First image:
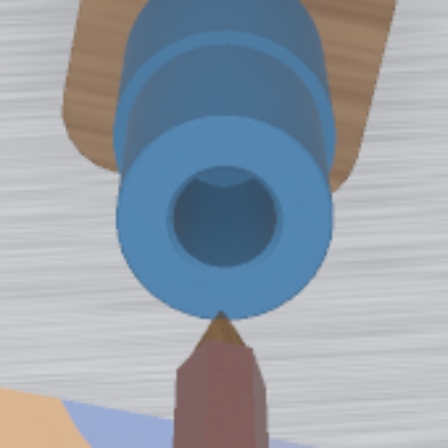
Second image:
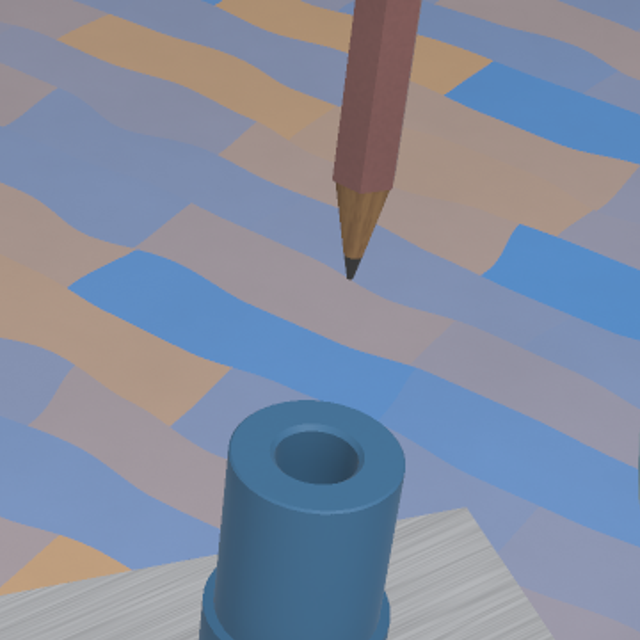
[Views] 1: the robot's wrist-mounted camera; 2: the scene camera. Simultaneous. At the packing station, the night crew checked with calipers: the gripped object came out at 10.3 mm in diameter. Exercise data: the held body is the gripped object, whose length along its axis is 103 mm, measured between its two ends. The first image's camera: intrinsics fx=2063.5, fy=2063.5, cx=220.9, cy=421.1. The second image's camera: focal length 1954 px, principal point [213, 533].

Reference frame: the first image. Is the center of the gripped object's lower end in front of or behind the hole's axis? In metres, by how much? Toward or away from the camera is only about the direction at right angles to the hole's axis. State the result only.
in front, 0.002 m
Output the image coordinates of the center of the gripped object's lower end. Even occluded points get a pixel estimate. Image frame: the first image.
[221, 315]
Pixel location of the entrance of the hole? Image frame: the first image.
[224, 221]
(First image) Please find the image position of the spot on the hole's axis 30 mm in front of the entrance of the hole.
[225, 307]
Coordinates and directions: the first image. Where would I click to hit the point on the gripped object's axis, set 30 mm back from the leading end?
[221, 424]
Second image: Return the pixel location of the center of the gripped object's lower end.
[350, 278]
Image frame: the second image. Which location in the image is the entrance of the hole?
[317, 453]
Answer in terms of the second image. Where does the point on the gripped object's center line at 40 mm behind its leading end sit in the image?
[383, 42]
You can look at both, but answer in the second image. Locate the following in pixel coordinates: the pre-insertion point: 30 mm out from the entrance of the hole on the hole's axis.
[337, 306]
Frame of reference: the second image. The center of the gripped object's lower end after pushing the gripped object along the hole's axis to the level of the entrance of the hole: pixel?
[324, 458]
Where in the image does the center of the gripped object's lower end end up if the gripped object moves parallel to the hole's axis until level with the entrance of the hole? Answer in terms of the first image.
[221, 210]
